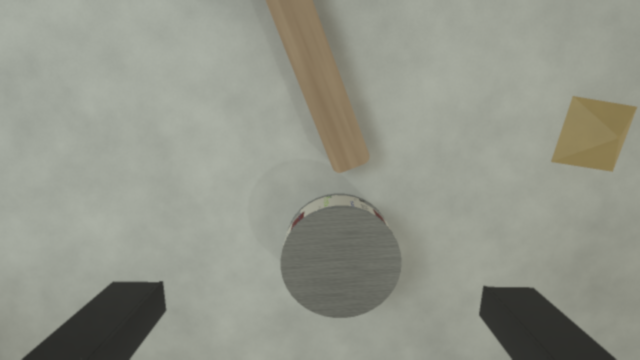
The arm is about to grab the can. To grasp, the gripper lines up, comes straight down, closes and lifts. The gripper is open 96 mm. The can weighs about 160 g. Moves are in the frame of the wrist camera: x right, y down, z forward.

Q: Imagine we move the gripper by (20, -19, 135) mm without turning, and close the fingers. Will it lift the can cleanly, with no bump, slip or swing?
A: No
